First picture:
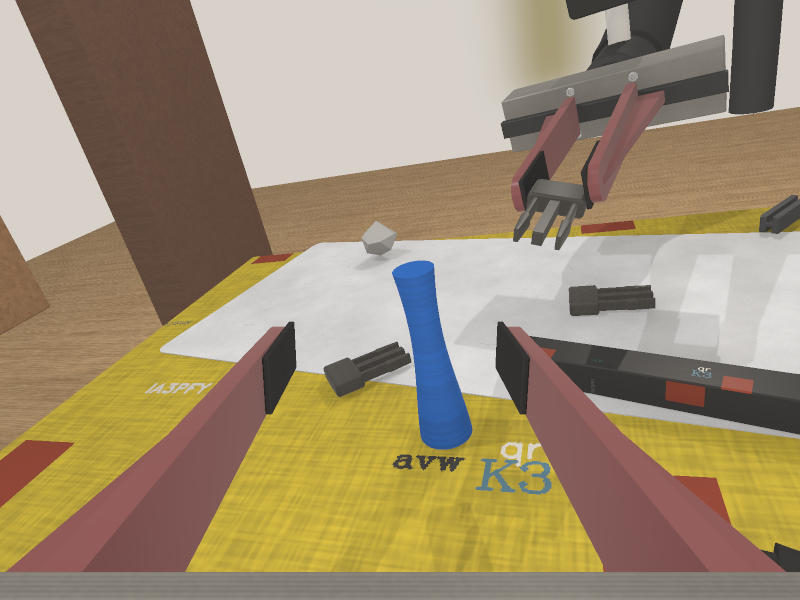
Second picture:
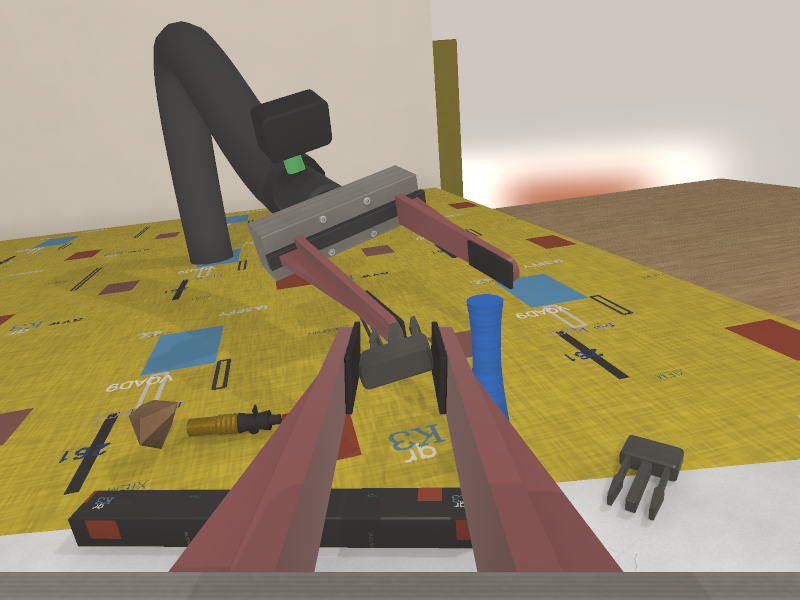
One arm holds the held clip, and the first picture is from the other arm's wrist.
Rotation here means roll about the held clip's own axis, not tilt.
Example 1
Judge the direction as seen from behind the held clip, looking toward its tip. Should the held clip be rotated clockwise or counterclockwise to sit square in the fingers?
Clockwise

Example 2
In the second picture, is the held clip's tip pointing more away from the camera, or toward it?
Away

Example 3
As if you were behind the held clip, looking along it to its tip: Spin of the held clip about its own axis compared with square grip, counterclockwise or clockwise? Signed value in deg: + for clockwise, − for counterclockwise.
-18

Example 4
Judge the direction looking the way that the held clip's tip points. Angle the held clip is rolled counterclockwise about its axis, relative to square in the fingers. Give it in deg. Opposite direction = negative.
18

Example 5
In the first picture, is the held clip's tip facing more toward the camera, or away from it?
Toward

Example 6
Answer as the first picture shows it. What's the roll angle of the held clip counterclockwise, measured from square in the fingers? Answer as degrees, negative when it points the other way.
-18
